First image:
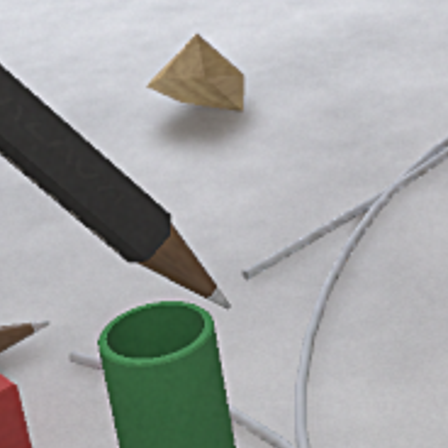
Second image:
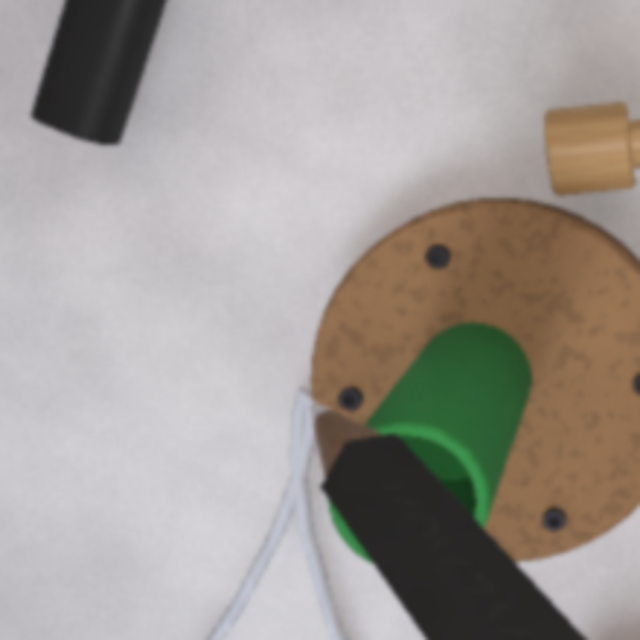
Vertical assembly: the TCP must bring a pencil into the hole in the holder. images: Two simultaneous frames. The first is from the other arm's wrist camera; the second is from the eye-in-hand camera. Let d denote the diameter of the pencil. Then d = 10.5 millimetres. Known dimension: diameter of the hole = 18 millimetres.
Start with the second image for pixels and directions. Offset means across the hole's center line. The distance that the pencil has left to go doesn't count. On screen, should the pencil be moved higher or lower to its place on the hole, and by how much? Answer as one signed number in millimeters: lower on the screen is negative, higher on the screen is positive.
-15.8 mm
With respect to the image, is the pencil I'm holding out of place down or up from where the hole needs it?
up
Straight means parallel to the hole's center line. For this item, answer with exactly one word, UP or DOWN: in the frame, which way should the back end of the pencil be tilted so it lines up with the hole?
UP
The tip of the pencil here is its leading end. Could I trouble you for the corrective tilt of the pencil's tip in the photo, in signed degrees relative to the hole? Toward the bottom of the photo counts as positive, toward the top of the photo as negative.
+6°
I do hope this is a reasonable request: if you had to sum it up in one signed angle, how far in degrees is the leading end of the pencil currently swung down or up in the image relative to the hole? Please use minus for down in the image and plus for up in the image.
+6°
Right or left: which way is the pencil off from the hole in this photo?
It's off to the left.
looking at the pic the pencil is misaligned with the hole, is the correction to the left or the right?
to the right
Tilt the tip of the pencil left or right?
Right
